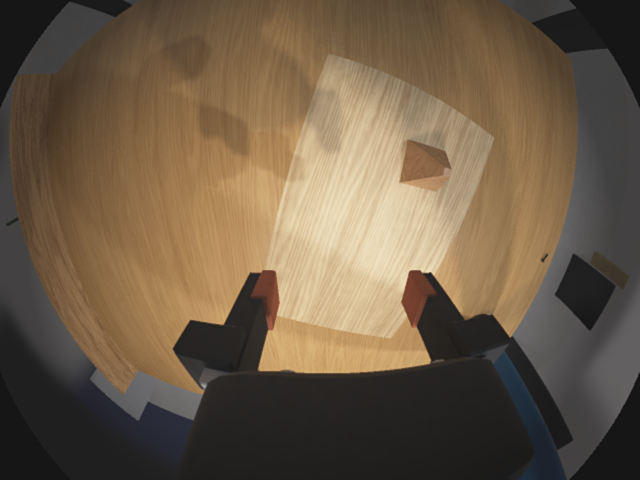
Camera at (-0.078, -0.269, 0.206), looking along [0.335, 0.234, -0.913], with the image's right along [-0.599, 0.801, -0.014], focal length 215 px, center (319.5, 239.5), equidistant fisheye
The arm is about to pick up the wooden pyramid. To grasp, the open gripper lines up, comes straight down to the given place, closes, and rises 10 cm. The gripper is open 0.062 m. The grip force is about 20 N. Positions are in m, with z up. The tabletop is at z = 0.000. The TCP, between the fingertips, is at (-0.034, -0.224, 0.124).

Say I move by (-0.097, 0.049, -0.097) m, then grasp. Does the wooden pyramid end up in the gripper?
Yes.

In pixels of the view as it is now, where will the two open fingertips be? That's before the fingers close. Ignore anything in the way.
(411, 170) and (467, 178)

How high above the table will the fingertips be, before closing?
0.027 m
